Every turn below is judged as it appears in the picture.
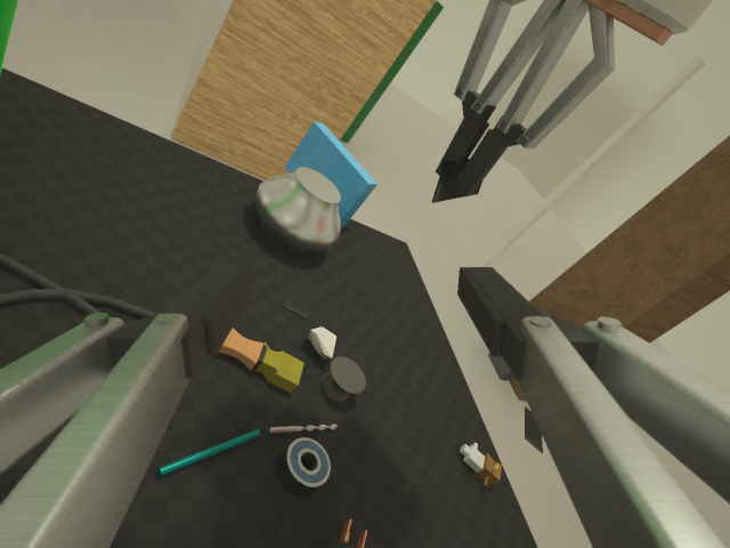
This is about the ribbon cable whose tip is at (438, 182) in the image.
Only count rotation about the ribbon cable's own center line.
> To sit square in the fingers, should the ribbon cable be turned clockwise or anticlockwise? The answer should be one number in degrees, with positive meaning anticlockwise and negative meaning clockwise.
-15
